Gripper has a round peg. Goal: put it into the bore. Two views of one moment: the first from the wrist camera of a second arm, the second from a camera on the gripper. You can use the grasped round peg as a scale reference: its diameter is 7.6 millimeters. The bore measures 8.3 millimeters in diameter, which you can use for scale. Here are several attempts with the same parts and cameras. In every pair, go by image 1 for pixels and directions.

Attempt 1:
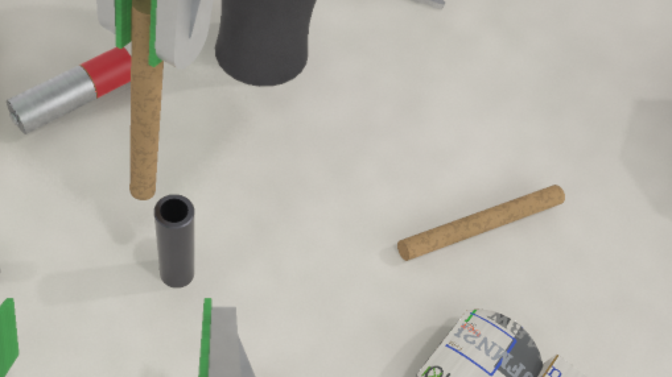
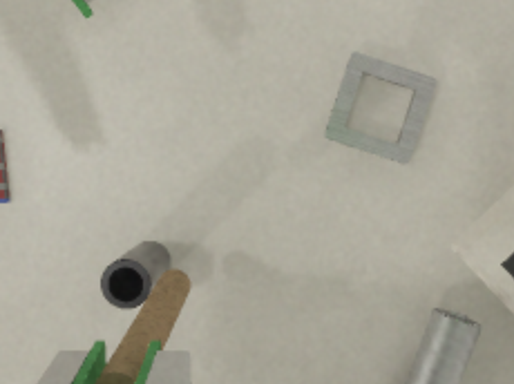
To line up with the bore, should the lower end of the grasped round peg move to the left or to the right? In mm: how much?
right, 8.7 mm
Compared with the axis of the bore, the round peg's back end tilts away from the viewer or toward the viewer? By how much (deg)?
away, 4°

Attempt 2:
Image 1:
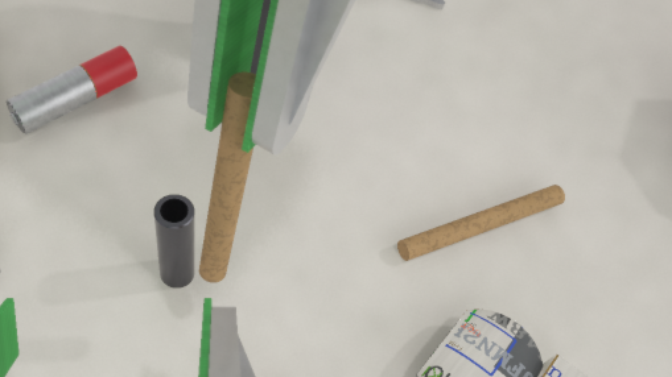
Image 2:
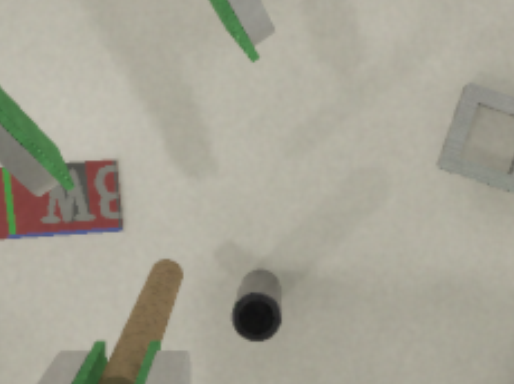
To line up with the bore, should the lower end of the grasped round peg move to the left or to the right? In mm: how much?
left, 10.9 mm
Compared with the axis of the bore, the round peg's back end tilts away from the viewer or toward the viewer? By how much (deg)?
away, 8°

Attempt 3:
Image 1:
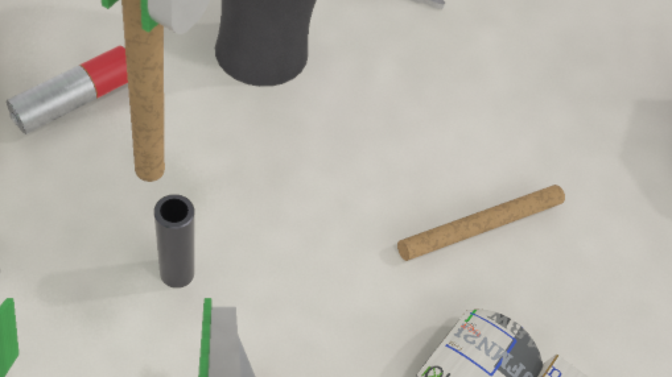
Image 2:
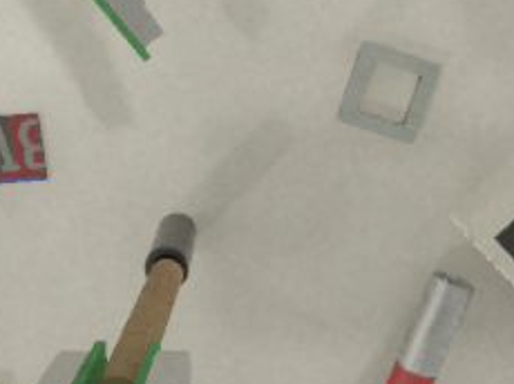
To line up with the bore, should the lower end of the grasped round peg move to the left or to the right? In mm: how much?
right, 5.8 mm
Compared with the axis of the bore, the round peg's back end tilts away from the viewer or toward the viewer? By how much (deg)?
toward, 1°

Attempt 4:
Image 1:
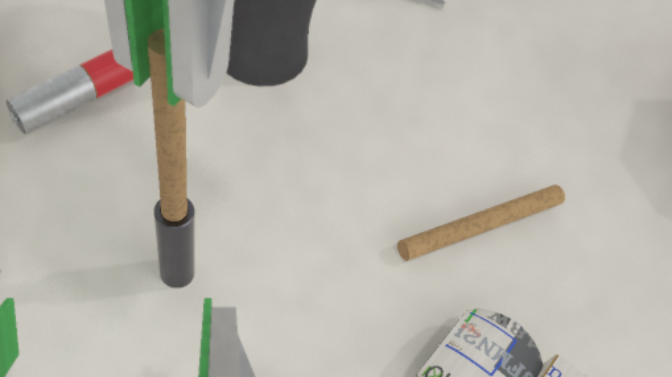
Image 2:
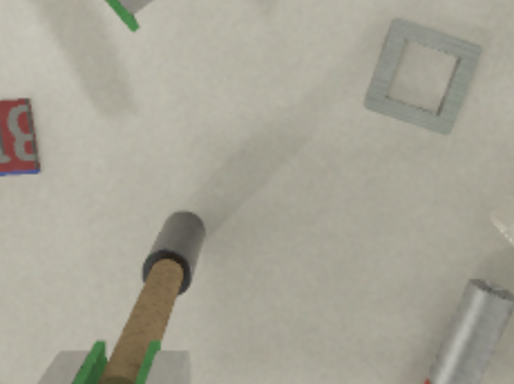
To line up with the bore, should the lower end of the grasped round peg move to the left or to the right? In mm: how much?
0.0 mm
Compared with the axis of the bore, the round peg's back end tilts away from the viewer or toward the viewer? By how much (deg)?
0°

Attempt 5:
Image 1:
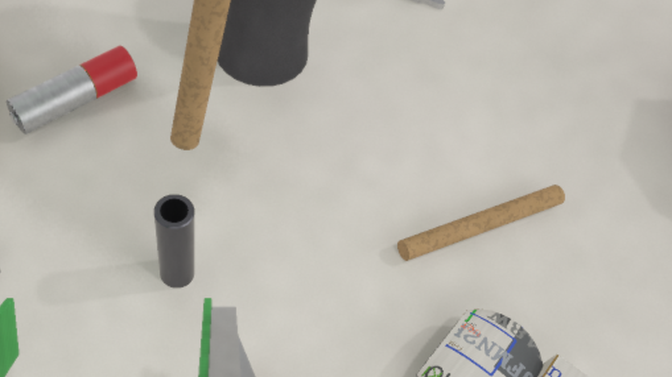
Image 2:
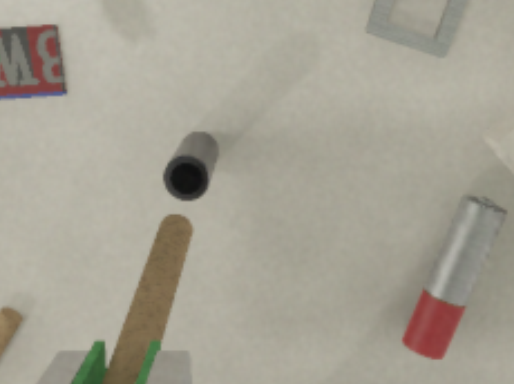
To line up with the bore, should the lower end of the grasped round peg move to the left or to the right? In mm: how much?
left, 3.6 mm
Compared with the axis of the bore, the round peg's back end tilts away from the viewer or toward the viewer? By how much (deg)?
away, 7°
